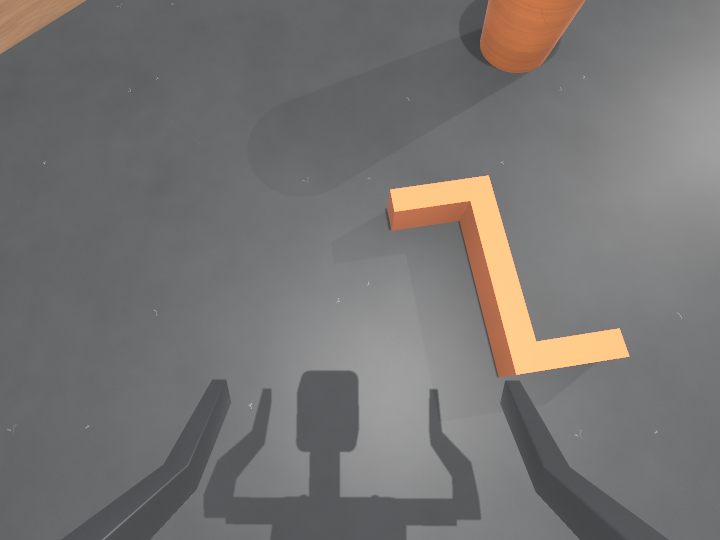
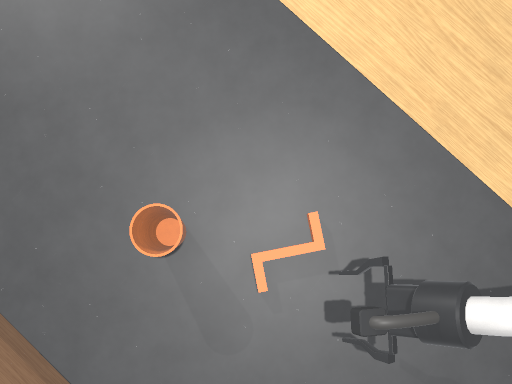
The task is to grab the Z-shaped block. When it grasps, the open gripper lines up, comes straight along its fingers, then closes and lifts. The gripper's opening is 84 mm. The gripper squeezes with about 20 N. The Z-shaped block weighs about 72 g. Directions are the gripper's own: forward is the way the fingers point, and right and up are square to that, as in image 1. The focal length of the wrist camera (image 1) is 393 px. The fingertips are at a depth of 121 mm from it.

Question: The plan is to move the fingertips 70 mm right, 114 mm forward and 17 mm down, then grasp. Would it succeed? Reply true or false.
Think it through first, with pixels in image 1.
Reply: Open fingertips: (413, 269) and (558, 269)
Their height above the table: 13 mm
Way in: clear.
The fingers overlap it by 25 mm from their tips.
Width at the pads: 16 mm
Once gripped, the pads press on it head-on.
Weight: about 72 g
Center of mass: (493, 274)
The pads can hold that.
Answer: true
